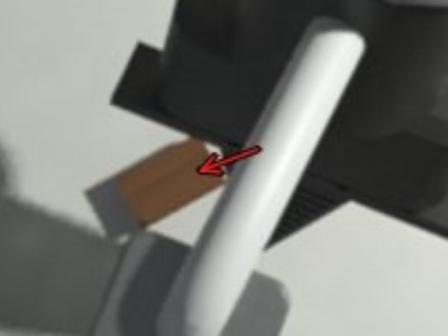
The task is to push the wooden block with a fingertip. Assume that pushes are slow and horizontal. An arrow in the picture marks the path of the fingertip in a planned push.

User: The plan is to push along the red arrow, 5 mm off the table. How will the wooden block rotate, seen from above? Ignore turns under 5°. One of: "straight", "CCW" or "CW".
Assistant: straight
